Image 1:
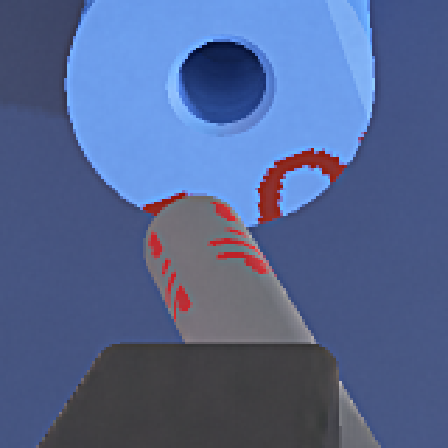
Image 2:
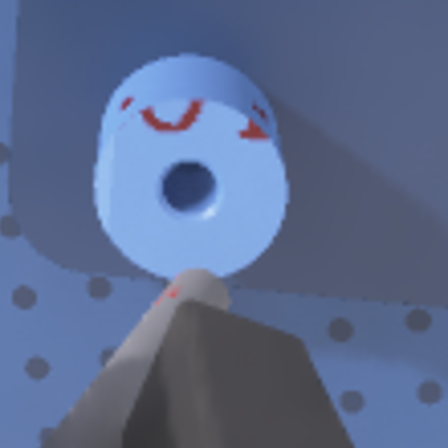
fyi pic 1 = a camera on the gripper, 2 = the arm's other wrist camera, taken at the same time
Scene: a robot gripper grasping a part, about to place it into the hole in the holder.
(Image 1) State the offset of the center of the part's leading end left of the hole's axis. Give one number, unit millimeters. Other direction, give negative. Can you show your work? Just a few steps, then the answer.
Leading end at (193, 240), hole at (221, 85)
Gap along the axis ≈ 23.8 mm
Pushed straight in, it lands at (211, 86)
Its miss has a component of 9.9 px left
Scale that way ≈ 15.94 px/mm
Offset = 9.9 / 15.94 = 0.6 mm
So: 0.6

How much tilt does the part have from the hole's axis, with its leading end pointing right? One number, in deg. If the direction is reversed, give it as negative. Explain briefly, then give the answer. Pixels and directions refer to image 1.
Leading end at (193, 240)
10 mm back along its center line: (238, 323)
If it were straight, that would be at (183, 325)
The difference has a component of 54.9 px right
At about 20.77 px/mm, that's 54.9 / 20.77 = 2.6 mm
Its back end leans asin(2.6 / 10) = 15° that way, so its leading end points left
So: -15
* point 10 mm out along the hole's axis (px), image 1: (215, 143)
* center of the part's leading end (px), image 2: (199, 297)
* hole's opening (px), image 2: (190, 190)
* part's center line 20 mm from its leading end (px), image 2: (140, 379)
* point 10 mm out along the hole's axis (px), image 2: (191, 230)
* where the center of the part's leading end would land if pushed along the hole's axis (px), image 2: (196, 193)
